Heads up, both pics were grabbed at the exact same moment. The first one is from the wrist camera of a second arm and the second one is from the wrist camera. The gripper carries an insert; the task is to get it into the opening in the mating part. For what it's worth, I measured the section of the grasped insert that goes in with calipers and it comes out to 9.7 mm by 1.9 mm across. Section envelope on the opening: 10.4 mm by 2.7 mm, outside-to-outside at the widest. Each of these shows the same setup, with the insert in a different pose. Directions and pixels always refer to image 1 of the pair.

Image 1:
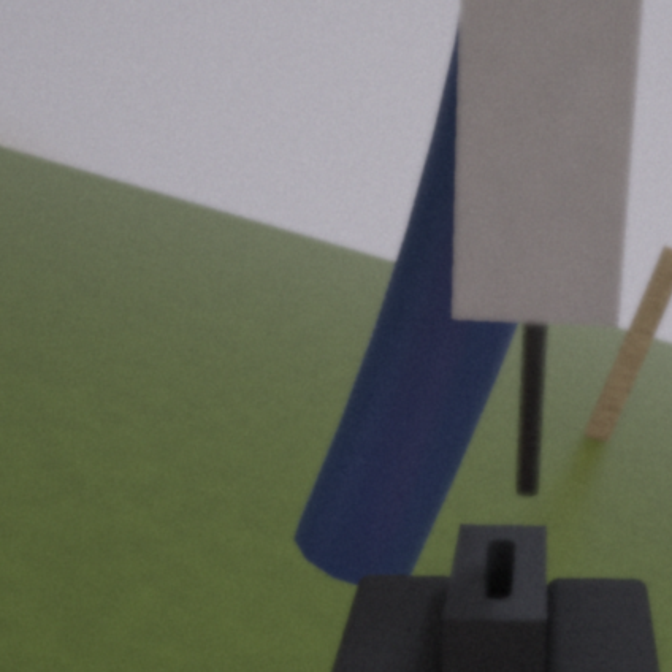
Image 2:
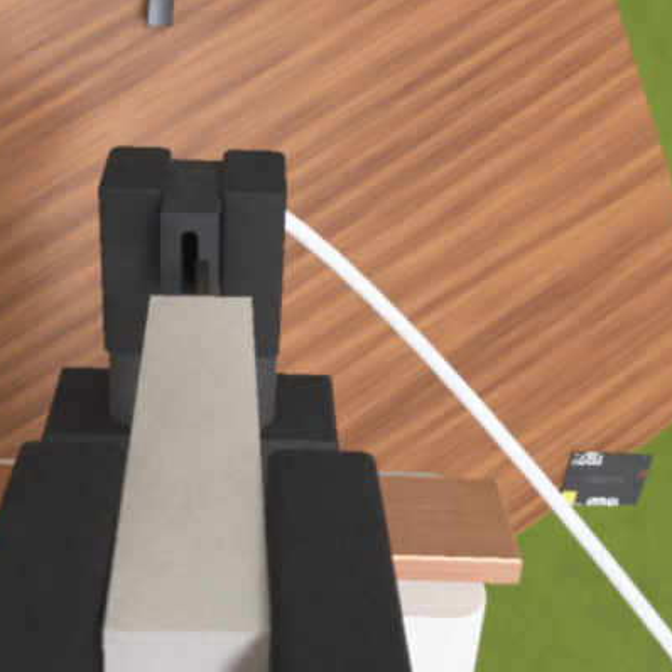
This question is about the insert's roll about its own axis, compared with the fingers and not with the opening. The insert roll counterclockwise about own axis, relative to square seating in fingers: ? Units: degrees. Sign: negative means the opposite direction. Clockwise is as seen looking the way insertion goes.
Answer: 0

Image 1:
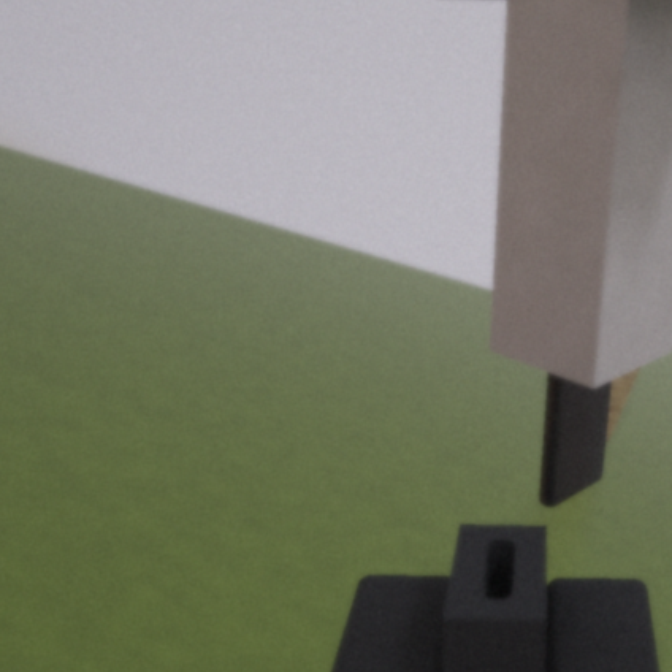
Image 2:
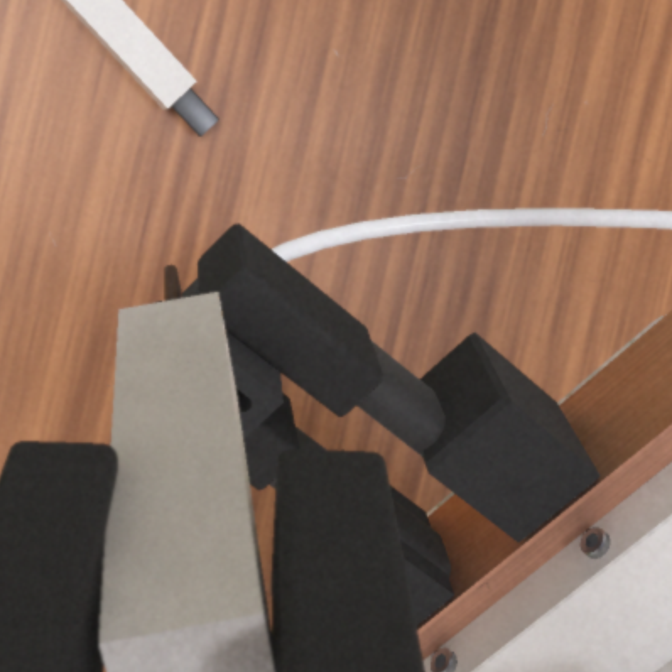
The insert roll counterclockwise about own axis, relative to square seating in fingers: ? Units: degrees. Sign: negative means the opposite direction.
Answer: 10

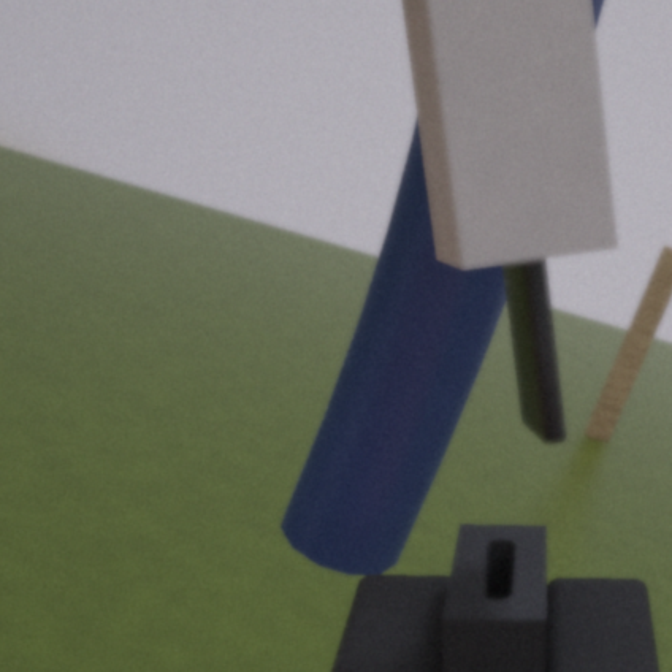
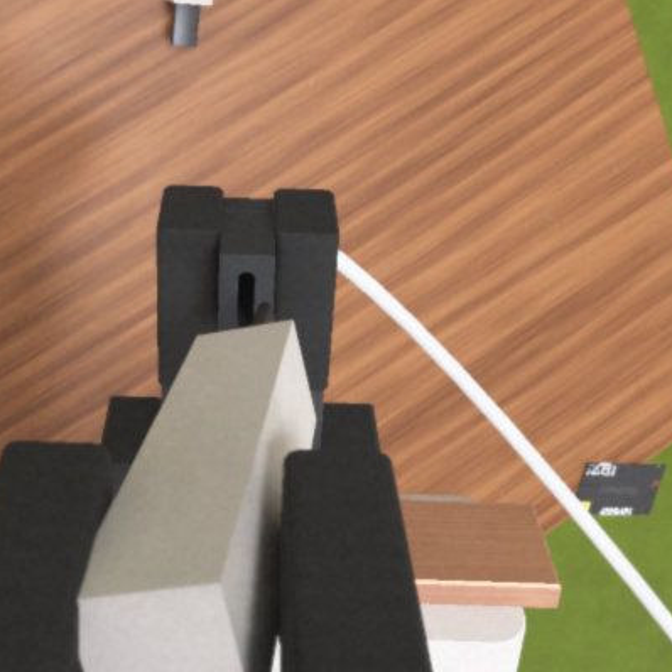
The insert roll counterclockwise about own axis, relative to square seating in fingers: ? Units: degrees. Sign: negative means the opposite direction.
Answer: 15

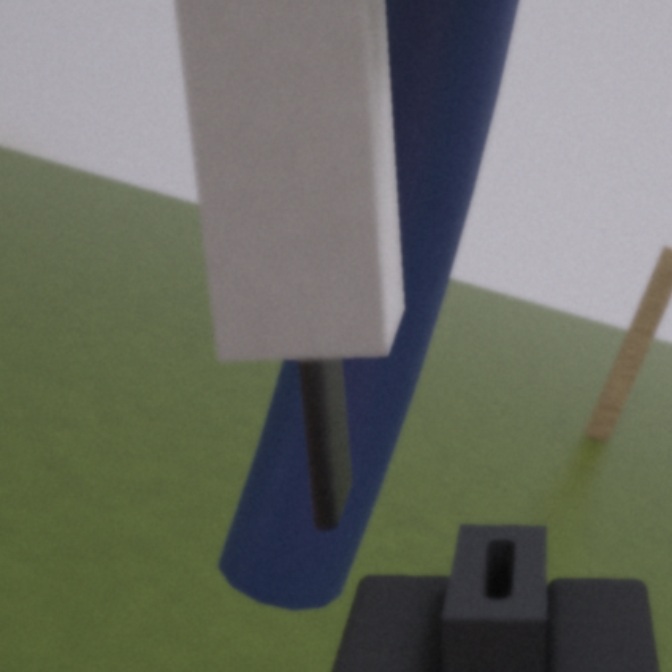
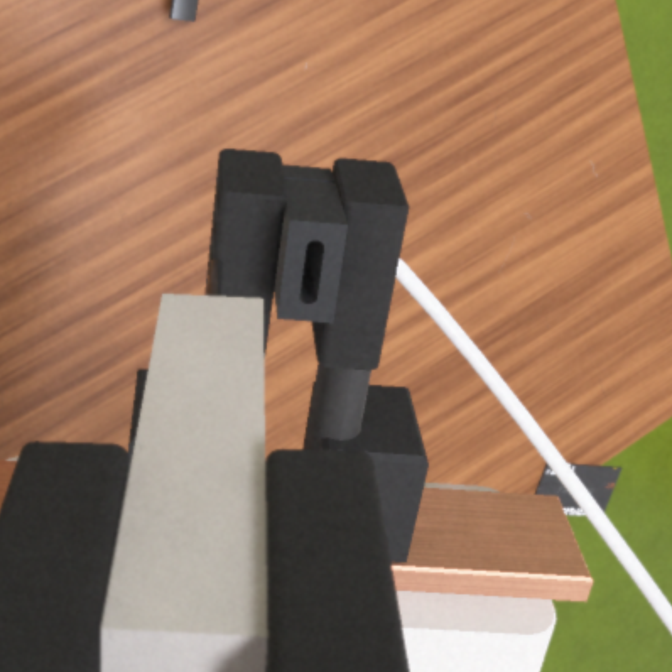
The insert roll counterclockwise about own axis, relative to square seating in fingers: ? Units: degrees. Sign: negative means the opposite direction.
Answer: -1

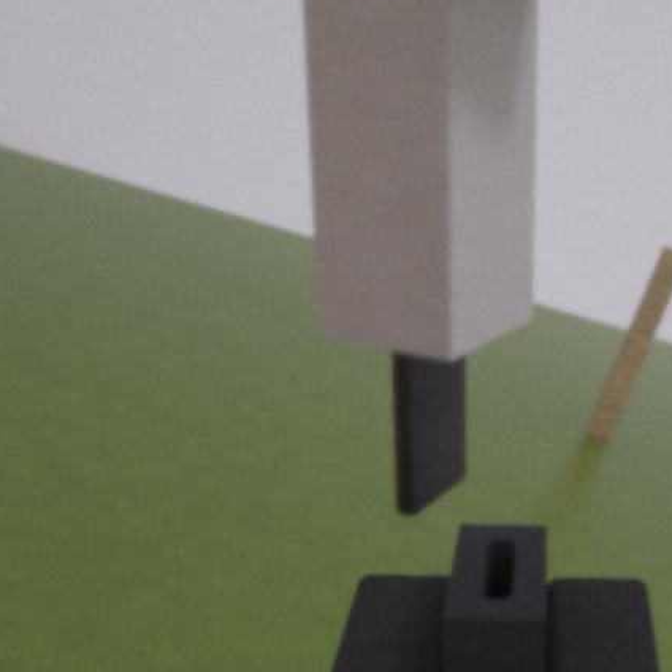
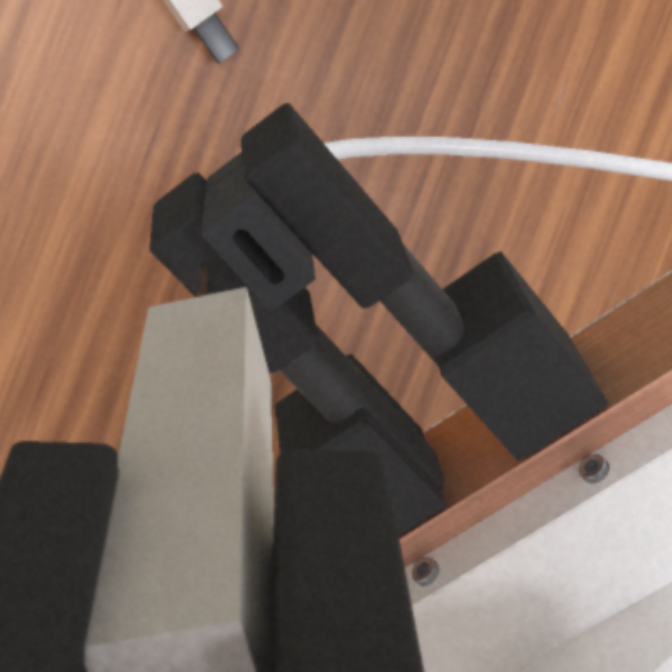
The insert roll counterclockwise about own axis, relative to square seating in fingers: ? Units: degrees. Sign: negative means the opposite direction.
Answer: 15
